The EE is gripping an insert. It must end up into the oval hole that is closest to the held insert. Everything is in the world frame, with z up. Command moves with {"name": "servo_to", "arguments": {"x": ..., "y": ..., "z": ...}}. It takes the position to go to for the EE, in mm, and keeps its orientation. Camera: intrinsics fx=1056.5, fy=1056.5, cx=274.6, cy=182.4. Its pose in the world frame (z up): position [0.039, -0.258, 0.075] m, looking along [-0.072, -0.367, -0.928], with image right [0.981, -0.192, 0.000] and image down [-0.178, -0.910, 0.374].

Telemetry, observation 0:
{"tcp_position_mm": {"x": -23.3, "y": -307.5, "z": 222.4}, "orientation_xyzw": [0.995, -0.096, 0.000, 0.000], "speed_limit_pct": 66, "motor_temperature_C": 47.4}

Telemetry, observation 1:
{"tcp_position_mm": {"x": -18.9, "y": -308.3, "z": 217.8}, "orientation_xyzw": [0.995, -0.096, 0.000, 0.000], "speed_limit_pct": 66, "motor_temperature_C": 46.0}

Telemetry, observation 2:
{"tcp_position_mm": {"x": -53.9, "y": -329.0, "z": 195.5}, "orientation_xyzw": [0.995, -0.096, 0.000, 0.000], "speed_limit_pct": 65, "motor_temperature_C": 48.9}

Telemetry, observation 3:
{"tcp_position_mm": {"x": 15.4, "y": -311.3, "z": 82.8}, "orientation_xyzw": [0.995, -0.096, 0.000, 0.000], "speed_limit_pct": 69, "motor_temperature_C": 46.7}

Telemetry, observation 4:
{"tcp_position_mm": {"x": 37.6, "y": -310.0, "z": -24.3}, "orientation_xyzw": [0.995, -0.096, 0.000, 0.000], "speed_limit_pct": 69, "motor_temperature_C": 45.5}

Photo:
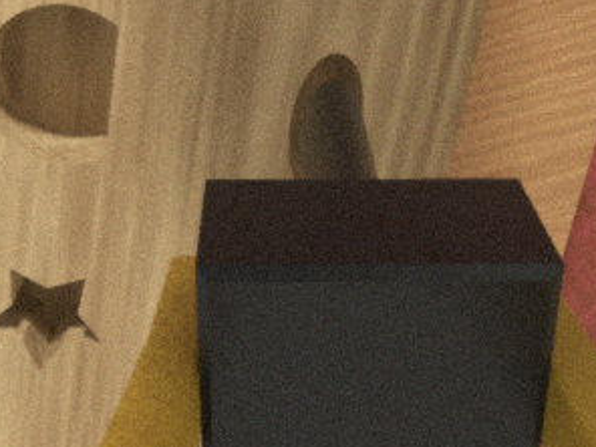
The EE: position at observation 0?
{"x": -23.3, "y": -307.5, "z": 222.4}
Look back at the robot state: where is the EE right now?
{"x": 37.6, "y": -310.0, "z": -24.3}
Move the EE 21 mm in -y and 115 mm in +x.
{"name": "servo_to", "arguments": {"x": 152.6, "y": -331.0, "z": -24.3}}
